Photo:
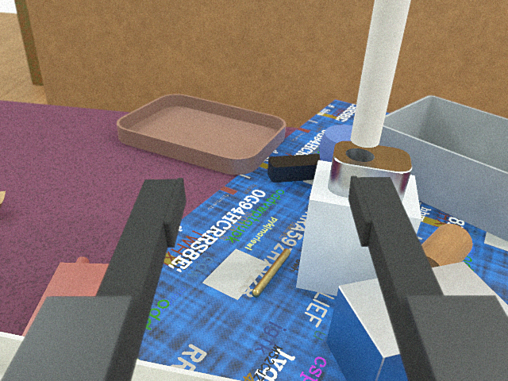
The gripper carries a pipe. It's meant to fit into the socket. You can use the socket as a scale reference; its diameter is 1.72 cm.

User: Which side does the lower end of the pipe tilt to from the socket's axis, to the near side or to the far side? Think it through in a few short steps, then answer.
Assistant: If it were straight, the pipe would be seen about 66° from end-on
It's seen about 61° from end-on
Its back end leans 66 - 61 = 5° to the near side, so its lower end points to the far side
=> Far side
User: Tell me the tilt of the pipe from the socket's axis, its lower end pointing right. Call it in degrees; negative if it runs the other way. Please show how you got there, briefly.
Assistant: Lower end at (364, 140)
50 mm back along its center line: (381, 57)
If it were straight, that would be at (383, 55)
The difference has a component of 1.5 px left
At about 1.94 px/mm, that's 1.5 / 1.94 = 0.8 mm
Its back end leans asin(0.8 / 50) = 1° that way, so its lower end points right
=> 1
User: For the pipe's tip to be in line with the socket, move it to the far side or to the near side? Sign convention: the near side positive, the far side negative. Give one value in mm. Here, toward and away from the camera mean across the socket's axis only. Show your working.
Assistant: Lower end at (364, 140), socket at (359, 154)
Gap along the axis ≈ 9.0 mm
Pushed straight in, it lands at (361, 153)
Its miss has a component of 1.4 px to the far side
Scale that way ≈ 0.74 px/mm
Offset = 1.4 / 0.74 = 1.9 mm
=> 1.9
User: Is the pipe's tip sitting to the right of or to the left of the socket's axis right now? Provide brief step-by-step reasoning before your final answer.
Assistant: Lower end at (364, 140), socket at (359, 154)
Gap along the axis ≈ 9.0 mm
Pushed straight in, it lands at (361, 153)
Its miss has a component of 1.7 px right
Scale that way ≈ 1.7 px/mm
Offset = 1.7 / 1.7 = 1.0 mm
=> Right
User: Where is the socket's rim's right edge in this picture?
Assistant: (374, 157)
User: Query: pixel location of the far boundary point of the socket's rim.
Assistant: (361, 148)
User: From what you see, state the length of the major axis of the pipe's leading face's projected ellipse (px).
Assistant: 29
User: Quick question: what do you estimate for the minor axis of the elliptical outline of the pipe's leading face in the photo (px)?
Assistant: 14
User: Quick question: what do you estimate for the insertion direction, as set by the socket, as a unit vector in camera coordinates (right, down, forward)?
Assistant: [-0.06, 0.84, 0.54]
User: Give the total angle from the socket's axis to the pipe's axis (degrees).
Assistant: 4
